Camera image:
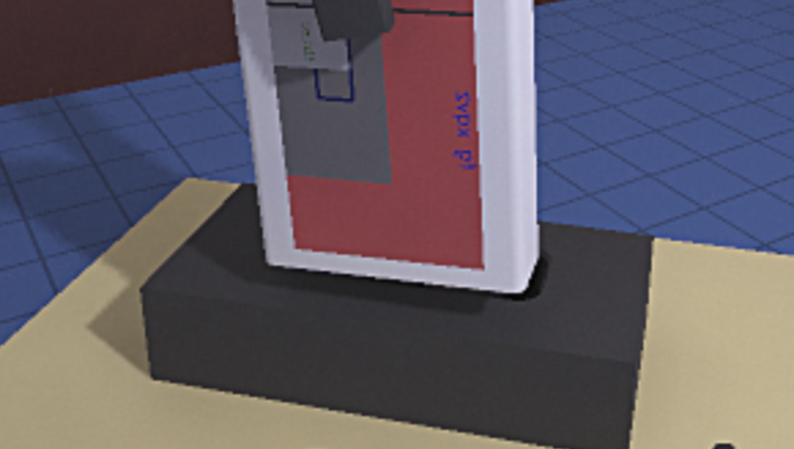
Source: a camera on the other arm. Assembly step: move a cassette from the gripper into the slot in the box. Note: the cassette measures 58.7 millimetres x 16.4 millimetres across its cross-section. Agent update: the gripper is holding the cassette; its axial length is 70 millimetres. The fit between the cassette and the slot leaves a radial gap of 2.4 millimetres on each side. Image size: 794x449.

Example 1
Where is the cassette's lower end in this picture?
[401, 259]
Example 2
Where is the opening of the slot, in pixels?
[413, 257]
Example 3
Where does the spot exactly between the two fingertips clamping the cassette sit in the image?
[372, 10]
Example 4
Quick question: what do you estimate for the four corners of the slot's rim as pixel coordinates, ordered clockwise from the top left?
[306, 218], [550, 251], [534, 300], [270, 262]
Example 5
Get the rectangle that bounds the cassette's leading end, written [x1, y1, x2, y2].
[262, 226, 540, 295]
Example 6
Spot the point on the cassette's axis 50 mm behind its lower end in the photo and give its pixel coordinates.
[386, 46]
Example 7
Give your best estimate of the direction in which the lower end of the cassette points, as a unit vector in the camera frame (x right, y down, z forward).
[0.03, 0.94, 0.34]
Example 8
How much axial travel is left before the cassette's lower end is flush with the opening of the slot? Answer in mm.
10.6 mm
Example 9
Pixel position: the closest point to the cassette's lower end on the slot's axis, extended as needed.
[412, 218]
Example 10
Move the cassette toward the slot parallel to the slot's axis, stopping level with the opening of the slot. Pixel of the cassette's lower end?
[402, 300]
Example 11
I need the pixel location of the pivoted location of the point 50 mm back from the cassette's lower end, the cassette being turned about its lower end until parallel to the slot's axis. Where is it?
[399, 46]
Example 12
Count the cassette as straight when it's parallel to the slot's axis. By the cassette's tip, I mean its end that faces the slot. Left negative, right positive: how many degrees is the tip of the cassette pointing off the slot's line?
3°
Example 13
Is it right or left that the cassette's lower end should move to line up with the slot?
Right
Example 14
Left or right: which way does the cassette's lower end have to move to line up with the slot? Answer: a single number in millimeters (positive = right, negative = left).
2.6
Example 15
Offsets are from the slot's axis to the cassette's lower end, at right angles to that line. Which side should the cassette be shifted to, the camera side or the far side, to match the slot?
The far side, 17.5 mm.
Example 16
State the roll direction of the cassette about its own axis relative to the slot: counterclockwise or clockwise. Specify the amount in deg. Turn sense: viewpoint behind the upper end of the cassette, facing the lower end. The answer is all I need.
Clockwise, 2°
